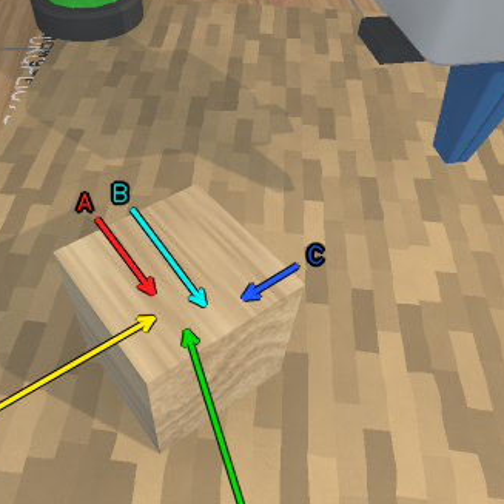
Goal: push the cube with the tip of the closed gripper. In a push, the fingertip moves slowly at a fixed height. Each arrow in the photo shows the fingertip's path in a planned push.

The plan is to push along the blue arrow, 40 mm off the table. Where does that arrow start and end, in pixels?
From (296, 266) to (244, 297)

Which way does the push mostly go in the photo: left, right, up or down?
left

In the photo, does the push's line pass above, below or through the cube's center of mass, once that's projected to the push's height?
Below it

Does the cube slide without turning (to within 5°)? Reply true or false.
false
